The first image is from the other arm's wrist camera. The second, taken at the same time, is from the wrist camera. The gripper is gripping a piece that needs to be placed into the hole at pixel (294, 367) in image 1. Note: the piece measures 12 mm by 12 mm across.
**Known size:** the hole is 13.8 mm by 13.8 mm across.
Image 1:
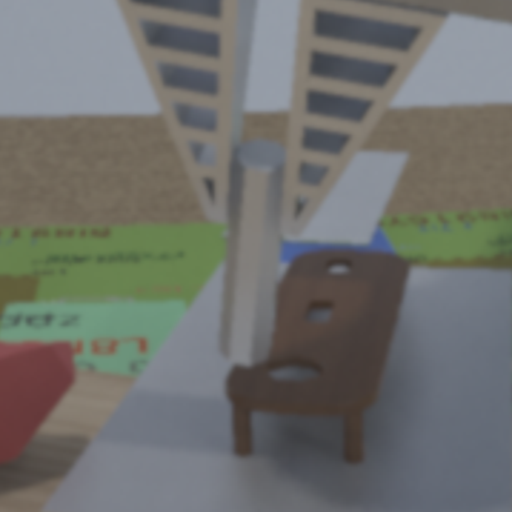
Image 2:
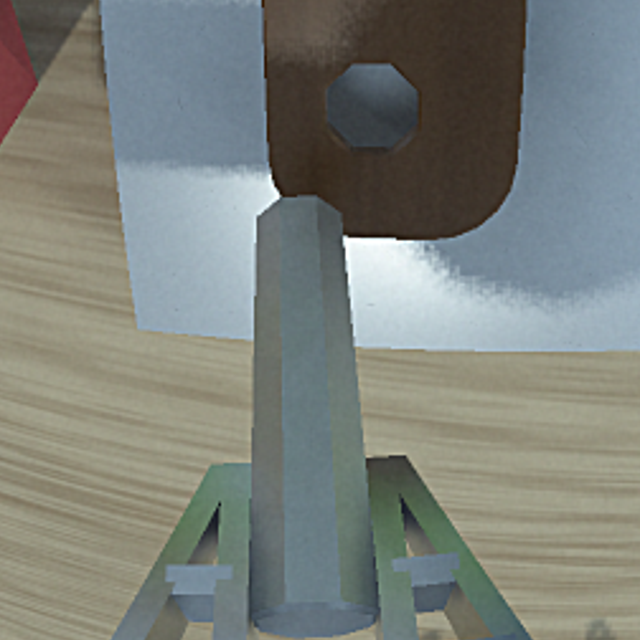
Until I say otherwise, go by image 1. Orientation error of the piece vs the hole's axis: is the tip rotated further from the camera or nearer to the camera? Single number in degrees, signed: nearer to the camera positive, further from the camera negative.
-19
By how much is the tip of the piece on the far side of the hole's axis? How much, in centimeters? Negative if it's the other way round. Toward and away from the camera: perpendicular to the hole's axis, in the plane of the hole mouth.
-1.22
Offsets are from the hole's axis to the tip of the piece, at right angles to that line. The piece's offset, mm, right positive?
-12.2 mm
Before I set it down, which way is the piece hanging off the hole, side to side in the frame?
Left
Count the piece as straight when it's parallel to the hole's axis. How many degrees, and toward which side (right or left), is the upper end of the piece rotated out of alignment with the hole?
6° to the right
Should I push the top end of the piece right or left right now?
Left
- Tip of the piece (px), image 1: [244, 350]
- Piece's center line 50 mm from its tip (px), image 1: [260, 180]
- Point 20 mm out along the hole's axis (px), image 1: [292, 294]
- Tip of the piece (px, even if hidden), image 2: [299, 224]
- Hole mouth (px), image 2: [371, 110]
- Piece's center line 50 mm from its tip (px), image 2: [312, 559]
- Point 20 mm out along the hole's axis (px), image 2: [362, 158]
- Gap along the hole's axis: 1.02 cm
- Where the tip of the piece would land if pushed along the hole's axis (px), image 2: [309, 196]
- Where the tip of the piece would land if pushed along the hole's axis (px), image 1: [245, 388]
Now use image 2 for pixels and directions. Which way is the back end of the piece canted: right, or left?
It's canted right.
